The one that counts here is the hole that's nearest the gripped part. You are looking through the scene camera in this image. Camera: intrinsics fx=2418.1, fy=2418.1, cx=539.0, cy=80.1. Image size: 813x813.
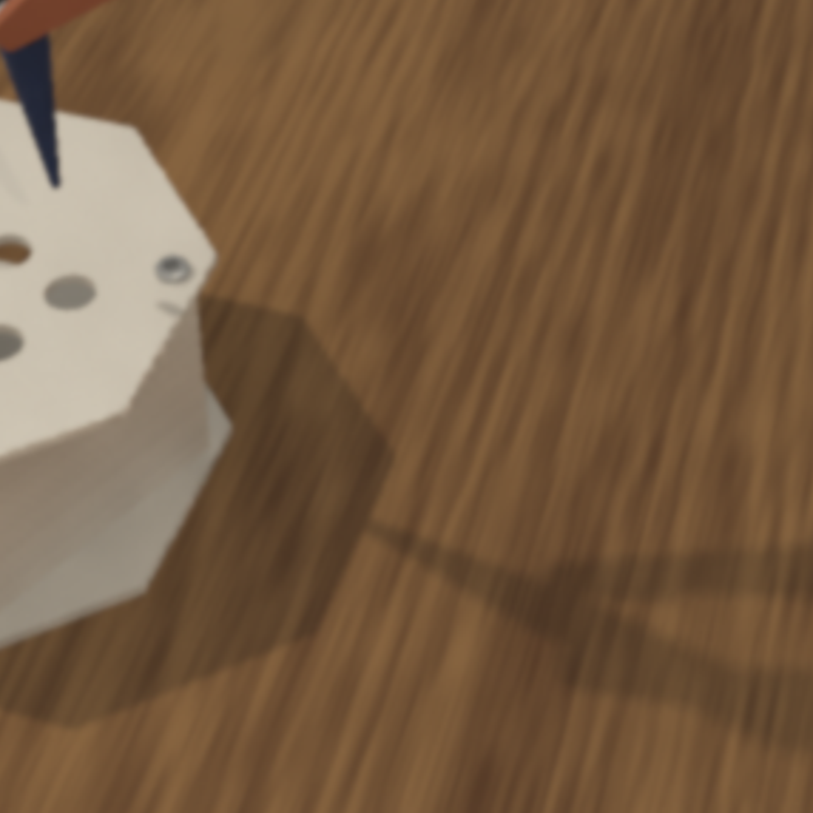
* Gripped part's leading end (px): [55, 184]
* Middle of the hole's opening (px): [70, 292]
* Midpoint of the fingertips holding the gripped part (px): [1, 3]
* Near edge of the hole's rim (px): [72, 310]
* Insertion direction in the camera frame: [-0.02, 0.80, 0.61]
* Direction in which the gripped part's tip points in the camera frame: [-0.03, 0.61, 0.79]
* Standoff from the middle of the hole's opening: 23.9 mm
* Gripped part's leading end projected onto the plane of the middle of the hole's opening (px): [69, 289]
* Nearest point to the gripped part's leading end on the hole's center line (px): [56, 187]
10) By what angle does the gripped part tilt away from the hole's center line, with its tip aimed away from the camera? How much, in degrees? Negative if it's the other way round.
15
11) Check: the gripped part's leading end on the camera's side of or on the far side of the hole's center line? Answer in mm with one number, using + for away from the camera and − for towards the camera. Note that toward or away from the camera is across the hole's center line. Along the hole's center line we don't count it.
0.8
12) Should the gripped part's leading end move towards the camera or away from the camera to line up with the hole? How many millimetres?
Towards, 0.8 mm
